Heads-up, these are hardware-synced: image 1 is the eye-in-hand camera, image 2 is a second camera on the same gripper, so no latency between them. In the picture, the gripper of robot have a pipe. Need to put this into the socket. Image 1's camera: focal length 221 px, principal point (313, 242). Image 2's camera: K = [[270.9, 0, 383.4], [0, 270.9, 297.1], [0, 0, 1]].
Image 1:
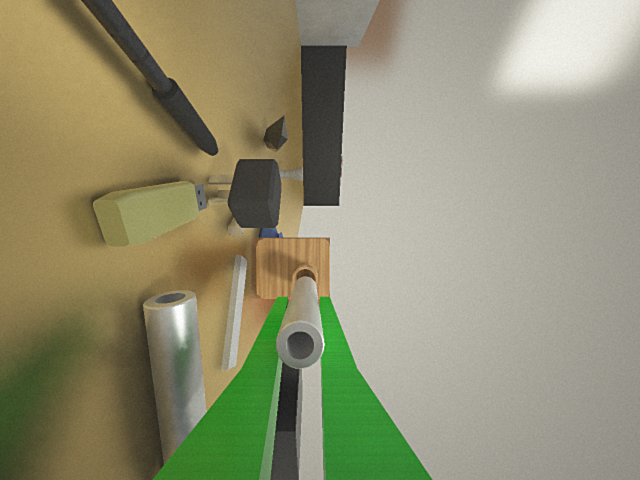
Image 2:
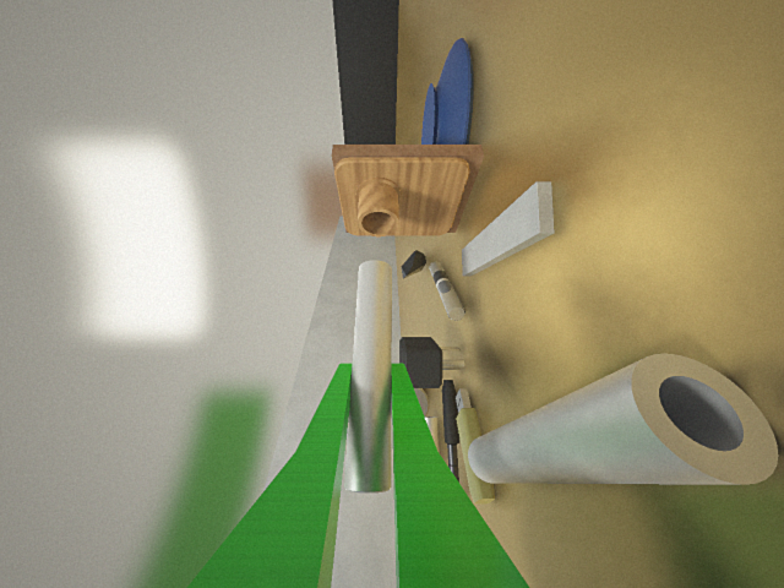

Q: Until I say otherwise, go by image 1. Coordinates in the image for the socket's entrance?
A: (305, 279)

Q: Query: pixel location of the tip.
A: (305, 287)

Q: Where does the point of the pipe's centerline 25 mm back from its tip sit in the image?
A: (304, 296)

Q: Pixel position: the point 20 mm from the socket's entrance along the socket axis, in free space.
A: (304, 283)

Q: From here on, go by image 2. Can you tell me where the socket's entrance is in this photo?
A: (378, 223)

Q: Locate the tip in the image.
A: (375, 269)

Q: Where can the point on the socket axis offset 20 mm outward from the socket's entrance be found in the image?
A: (377, 254)

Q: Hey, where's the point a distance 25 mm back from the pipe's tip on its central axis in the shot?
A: (373, 316)

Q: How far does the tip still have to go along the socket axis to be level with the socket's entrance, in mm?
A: 29.4 mm

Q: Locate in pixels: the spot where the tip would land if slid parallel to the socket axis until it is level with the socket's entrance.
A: (376, 222)

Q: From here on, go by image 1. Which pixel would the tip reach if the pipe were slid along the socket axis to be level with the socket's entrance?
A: (306, 280)
